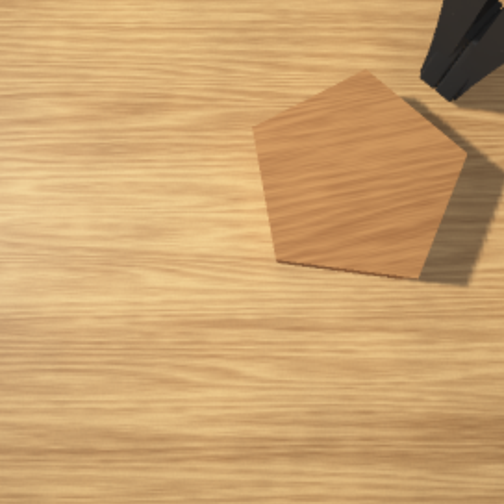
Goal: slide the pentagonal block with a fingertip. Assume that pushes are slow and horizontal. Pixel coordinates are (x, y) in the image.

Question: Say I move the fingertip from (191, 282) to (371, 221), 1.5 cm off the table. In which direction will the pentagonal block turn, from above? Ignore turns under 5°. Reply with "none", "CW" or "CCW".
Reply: CCW
